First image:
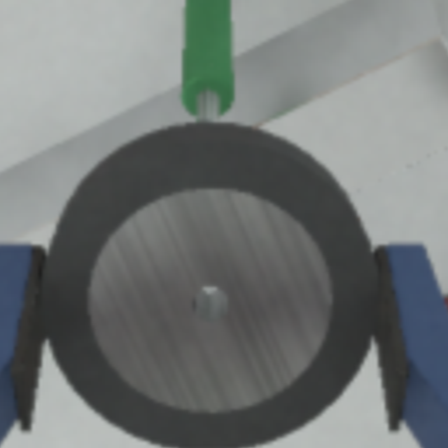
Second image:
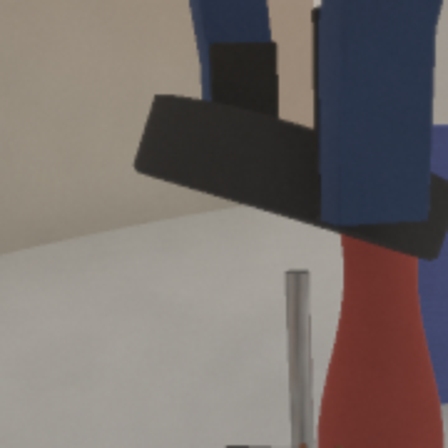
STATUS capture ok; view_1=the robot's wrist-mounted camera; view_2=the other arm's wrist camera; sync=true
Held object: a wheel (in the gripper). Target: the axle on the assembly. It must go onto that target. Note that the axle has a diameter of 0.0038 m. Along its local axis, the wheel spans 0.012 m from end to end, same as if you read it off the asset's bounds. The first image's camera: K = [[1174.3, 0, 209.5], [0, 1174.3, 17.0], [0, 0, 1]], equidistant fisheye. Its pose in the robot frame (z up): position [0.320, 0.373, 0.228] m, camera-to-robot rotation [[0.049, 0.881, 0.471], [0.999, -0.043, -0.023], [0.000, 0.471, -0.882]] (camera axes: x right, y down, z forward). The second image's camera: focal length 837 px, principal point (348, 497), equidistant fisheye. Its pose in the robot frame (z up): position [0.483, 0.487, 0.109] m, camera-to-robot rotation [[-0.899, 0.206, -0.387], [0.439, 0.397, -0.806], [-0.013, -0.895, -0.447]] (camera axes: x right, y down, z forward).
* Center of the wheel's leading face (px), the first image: (209, 275)
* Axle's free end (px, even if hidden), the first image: (207, 227)
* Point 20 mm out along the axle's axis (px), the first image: (206, 314)
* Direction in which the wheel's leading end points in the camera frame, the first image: [-0.02, -0.14, 0.99]
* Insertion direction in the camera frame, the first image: [0.00, -0.47, 0.88]
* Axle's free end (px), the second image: (297, 271)
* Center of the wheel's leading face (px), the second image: (284, 213)
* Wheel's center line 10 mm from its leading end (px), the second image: (305, 151)
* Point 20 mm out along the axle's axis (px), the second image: (293, 144)
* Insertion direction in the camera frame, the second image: [0.01, 0.89, 0.45]
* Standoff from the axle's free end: 9.4 mm
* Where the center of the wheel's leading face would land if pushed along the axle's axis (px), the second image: (286, 273)
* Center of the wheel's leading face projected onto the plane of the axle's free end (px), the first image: (209, 236)

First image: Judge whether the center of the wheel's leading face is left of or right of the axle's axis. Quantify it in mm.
Right, 0.3 mm

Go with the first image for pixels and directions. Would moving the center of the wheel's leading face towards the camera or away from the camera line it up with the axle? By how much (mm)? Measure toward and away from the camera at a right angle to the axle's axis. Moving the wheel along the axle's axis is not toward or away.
Towards, 1.8 mm

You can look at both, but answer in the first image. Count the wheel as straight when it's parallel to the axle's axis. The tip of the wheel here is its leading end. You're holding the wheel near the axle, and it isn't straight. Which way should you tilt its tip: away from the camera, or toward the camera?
toward
